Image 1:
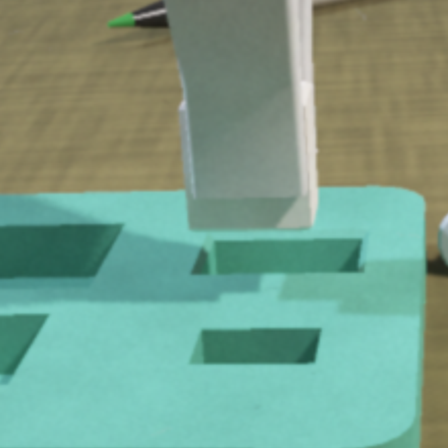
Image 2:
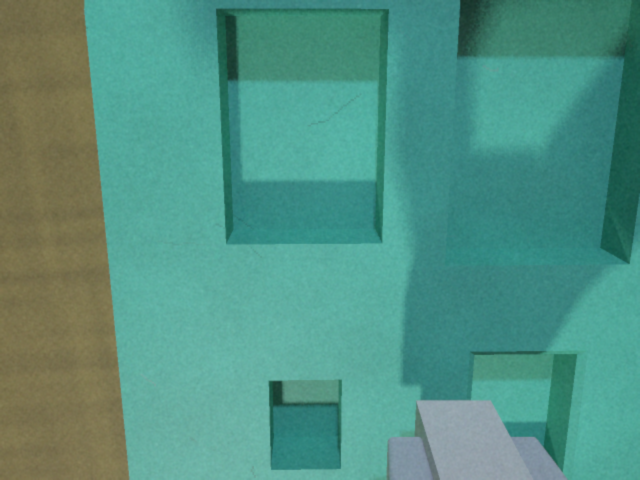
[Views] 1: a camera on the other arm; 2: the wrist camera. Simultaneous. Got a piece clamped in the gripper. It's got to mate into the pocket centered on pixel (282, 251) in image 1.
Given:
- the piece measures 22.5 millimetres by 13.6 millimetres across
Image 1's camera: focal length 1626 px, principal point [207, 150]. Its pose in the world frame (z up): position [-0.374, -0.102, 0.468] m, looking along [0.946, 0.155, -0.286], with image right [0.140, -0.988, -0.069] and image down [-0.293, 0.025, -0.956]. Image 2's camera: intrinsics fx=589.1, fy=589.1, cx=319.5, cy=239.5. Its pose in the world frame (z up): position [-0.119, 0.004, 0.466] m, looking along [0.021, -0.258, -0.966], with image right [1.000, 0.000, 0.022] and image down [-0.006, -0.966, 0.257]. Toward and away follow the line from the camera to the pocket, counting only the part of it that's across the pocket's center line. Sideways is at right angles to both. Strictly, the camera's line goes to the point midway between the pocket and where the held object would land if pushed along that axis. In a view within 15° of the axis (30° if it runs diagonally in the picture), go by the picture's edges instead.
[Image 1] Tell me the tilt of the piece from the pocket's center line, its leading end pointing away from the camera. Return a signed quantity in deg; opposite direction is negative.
1
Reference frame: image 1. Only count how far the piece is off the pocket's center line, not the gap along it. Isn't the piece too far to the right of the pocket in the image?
No
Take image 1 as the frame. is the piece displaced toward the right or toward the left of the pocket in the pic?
toward the left
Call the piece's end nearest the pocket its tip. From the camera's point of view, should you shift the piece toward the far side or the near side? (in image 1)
The far side
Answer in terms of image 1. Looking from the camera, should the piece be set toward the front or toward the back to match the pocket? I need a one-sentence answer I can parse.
It should be set toward the back.
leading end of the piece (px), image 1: [254, 220]
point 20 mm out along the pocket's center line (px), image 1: [276, 154]
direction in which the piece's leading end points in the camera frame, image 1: [0.07, 0.95, 0.31]
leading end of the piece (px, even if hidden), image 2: [448, 451]
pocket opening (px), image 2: [521, 423]
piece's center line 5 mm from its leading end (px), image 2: [454, 467]
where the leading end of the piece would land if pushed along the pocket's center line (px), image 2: [434, 413]
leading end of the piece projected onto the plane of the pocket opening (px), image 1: [258, 286]
